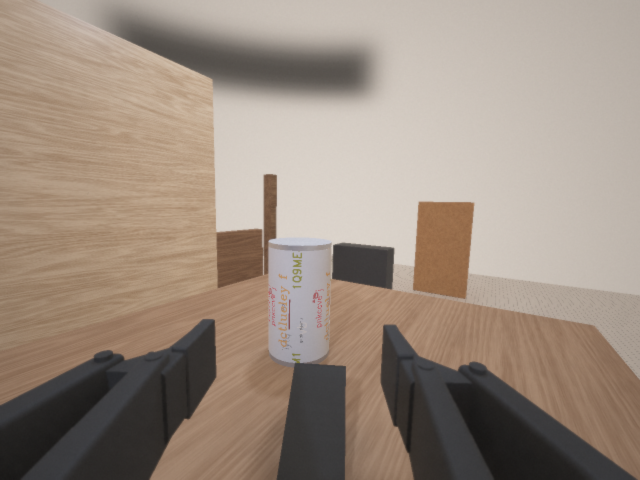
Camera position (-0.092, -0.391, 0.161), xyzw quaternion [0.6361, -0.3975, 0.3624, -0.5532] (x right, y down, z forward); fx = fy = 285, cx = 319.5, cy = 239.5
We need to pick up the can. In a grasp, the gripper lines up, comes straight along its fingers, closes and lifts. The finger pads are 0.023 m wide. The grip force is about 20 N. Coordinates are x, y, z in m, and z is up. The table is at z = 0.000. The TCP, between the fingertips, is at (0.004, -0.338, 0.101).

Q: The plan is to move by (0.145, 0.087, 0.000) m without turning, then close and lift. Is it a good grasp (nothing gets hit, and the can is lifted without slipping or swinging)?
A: No

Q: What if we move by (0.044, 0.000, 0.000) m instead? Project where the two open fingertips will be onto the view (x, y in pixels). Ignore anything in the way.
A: (276, 312) and (399, 316)

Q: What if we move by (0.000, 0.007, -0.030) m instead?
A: (205, 409) and (361, 415)

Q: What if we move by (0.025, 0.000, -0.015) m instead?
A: (254, 354) and (391, 359)

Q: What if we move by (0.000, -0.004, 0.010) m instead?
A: (222, 327) and (392, 332)

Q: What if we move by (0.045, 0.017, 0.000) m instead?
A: (251, 307) and (369, 310)

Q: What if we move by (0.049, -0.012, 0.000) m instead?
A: (299, 314) and (423, 317)

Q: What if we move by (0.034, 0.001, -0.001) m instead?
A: (263, 321) and (394, 325)

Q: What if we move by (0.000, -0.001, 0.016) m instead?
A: (217, 310) and (386, 315)
